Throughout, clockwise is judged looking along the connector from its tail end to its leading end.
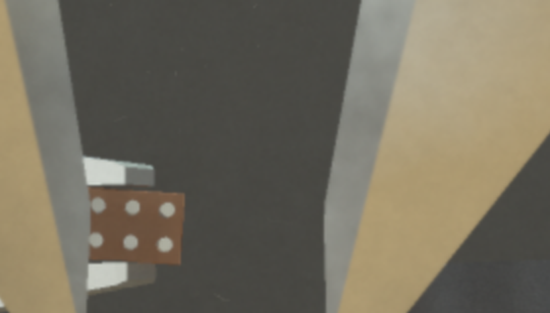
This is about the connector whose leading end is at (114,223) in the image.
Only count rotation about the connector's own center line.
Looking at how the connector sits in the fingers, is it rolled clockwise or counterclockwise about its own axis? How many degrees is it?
5° counterclockwise
